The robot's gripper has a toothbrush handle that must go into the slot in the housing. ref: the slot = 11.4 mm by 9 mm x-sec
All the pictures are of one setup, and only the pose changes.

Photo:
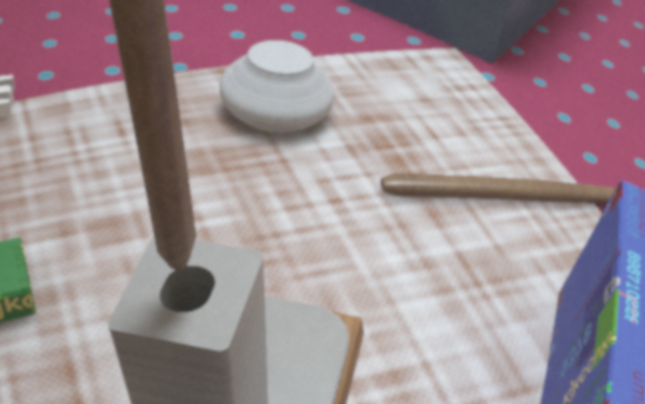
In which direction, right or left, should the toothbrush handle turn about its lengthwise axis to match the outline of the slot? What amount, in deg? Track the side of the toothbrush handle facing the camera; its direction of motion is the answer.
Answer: 0.0°
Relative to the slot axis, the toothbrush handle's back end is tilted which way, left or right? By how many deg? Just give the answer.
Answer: 0.2° left
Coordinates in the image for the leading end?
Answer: [179, 259]
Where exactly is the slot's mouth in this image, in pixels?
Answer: [187, 288]
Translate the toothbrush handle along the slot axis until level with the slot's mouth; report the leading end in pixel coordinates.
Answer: [185, 294]

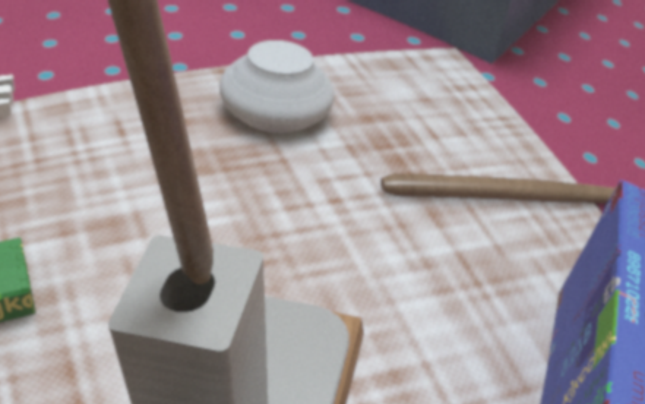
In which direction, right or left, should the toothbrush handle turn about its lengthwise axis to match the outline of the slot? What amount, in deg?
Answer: 16.6° left
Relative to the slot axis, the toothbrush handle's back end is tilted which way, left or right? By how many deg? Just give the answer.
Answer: 4.2° left
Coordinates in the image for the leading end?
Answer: [201, 273]
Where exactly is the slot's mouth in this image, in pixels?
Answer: [187, 288]
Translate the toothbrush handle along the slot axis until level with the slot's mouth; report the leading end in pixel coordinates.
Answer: [201, 274]

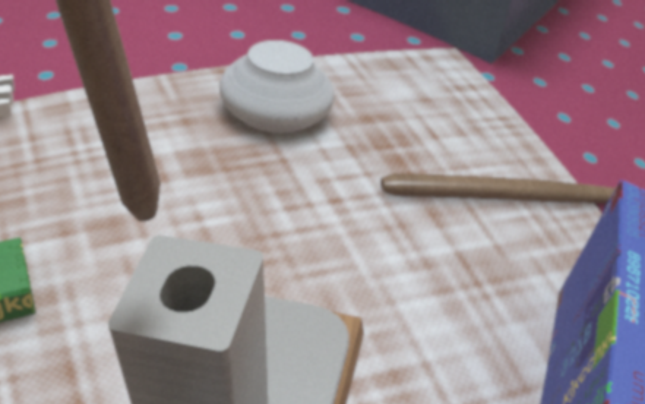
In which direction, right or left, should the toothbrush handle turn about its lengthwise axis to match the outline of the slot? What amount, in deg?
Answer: 9.8° left
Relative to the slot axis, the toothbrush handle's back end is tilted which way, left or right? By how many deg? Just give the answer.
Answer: 4.6° left
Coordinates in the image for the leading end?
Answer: [146, 211]
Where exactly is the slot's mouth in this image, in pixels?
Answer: [187, 288]
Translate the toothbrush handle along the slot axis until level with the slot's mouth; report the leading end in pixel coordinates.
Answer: [163, 297]

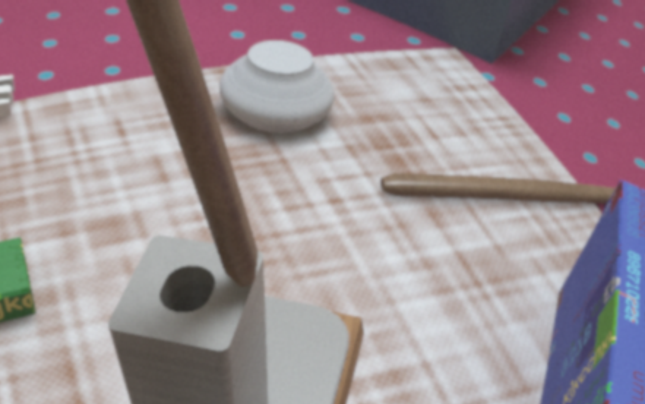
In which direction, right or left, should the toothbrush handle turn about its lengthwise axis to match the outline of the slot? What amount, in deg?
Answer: 8.9° left
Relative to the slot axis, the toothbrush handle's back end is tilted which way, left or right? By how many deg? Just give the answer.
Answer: 10.2° left
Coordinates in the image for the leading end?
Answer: [246, 276]
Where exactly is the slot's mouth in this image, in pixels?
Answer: [187, 288]
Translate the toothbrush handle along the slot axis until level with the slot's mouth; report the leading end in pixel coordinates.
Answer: [246, 284]

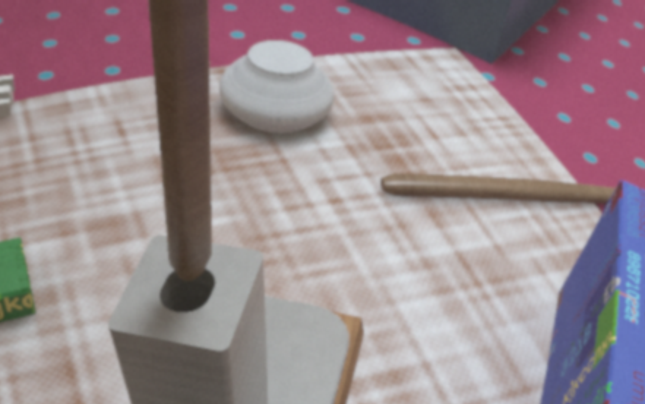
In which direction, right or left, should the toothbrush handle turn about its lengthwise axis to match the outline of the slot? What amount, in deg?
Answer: 28.3° right
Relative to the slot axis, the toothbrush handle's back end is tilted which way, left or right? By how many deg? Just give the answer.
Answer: 3.6° right
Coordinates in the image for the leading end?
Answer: [191, 271]
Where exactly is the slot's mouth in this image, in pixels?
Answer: [187, 288]
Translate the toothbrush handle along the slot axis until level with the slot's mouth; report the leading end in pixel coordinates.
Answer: [191, 275]

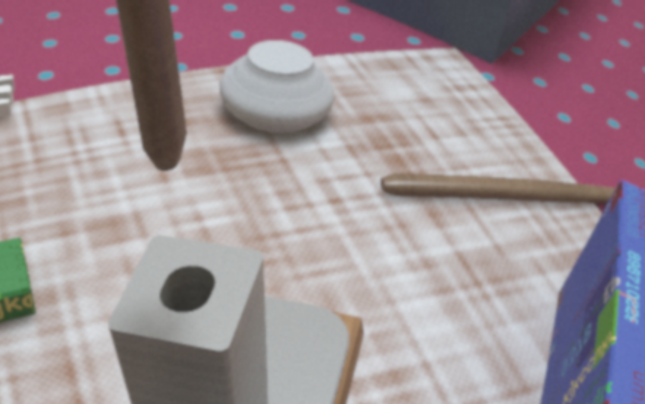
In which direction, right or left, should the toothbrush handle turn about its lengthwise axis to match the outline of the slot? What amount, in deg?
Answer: 0.0°
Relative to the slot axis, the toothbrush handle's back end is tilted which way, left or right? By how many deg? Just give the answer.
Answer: 0.0°
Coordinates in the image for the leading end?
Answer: [168, 161]
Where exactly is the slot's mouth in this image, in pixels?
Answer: [187, 288]
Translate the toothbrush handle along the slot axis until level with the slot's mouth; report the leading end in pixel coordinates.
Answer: [187, 288]
